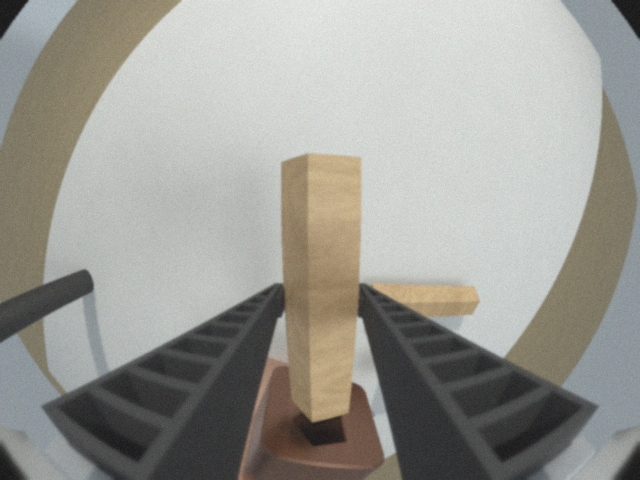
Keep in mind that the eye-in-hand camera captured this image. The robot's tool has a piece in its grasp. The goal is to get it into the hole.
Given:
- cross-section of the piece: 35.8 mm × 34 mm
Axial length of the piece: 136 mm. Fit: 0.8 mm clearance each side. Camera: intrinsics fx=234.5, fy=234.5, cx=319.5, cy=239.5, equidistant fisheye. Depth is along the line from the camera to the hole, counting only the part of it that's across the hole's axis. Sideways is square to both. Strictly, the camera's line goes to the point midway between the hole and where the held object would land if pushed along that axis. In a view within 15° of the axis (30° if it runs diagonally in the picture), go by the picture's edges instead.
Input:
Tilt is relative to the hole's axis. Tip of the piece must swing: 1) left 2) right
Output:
1

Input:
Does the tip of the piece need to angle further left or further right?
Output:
Further left

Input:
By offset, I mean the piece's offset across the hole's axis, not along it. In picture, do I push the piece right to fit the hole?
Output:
Yes

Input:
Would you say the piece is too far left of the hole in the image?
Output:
Yes

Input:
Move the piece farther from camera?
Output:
No

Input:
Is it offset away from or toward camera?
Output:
Away

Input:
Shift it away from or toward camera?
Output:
Toward

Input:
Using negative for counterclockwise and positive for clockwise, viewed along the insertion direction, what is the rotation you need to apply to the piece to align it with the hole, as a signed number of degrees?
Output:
-2.4°

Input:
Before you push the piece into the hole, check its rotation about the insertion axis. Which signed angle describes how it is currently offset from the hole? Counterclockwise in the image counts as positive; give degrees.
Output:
-2.4°

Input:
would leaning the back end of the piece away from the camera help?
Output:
yes

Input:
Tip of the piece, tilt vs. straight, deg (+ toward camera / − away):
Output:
-10.2°

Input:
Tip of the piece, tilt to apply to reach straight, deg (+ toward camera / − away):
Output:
10.2°
